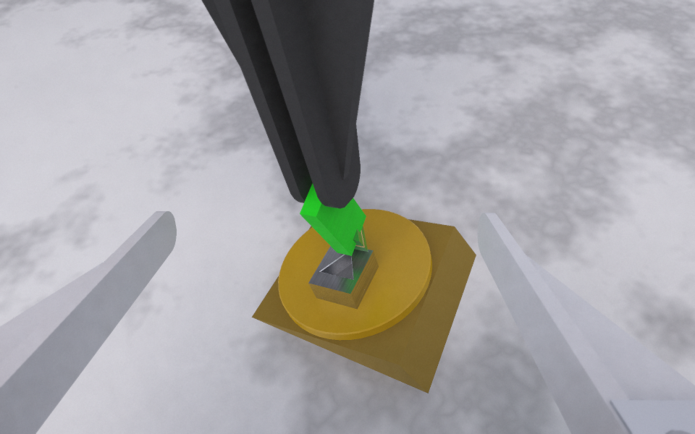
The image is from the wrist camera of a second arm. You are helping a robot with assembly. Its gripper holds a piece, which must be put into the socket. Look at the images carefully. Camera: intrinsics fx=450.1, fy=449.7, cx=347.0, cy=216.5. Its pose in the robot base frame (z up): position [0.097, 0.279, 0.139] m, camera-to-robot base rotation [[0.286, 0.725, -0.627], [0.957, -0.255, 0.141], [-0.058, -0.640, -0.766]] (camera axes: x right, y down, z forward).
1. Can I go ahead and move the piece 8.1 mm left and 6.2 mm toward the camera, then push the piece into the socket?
Not yet. Tilt the piece's back end 10.6° right and 13.0° away from the camera, pivoting on its tip. Then make that move, and guide it straight in.

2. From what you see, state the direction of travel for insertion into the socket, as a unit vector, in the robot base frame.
[0.15, 0.17, -0.98]

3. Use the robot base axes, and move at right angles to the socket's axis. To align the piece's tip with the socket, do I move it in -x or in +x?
+x

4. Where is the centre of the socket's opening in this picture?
x=341, y=266

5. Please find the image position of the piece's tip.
x=358, y=241

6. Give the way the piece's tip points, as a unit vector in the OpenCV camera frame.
[0.36, 0.45, 0.82]

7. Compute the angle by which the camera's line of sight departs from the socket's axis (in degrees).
41.8°

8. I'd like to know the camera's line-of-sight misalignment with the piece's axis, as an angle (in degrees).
31.9°

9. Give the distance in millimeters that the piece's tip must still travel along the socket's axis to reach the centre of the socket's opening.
1.2 mm

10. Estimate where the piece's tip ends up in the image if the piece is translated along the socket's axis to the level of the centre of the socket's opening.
x=358, y=244

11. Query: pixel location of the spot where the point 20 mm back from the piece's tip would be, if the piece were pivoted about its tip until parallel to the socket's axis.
x=341, y=198
